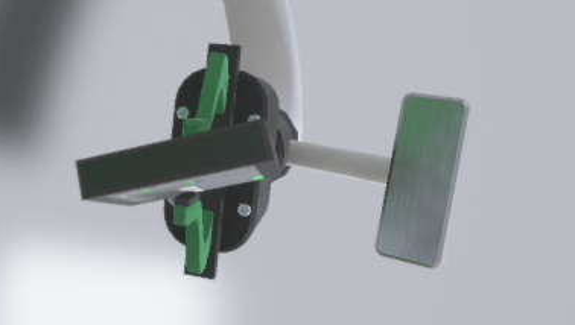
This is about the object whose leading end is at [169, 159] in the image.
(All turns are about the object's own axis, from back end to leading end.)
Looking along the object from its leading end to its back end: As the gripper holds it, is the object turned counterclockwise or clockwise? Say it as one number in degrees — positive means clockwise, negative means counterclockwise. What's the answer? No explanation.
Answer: -20
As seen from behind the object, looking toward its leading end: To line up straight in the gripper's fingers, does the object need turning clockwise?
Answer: no
